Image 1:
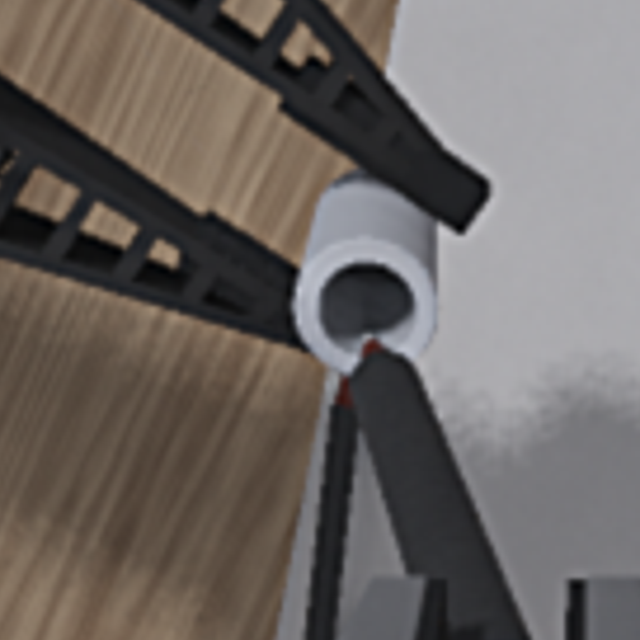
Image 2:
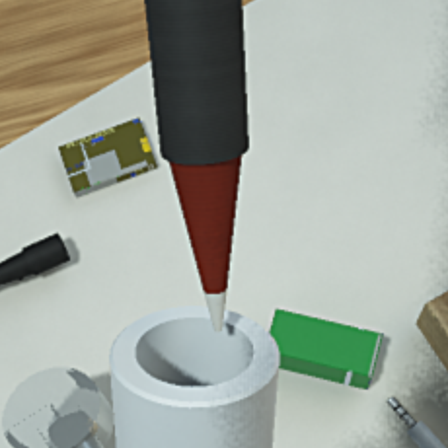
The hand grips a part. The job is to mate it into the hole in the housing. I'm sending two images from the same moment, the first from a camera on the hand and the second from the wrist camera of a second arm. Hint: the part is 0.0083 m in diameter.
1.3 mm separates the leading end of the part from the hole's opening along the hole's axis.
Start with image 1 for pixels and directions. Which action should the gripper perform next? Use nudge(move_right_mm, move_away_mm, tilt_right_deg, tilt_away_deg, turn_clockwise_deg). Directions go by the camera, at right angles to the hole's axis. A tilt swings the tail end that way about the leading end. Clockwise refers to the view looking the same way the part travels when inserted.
nudge(-0.5, -3.1, -8, 1, 0)
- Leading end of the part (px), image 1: (368, 337)
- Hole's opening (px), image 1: (367, 309)
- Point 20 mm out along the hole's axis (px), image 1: (361, 358)
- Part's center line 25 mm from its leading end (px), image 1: (391, 400)
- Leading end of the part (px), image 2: (218, 330)
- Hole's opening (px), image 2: (194, 350)
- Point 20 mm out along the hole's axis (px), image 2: (194, 169)
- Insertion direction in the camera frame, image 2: [0.00, 0.77, 0.64]
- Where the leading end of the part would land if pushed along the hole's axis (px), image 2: (218, 340)
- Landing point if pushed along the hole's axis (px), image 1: (368, 334)
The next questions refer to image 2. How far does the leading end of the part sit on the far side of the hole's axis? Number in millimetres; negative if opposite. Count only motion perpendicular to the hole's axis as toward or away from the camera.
2
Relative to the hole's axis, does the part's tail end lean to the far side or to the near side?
Far side
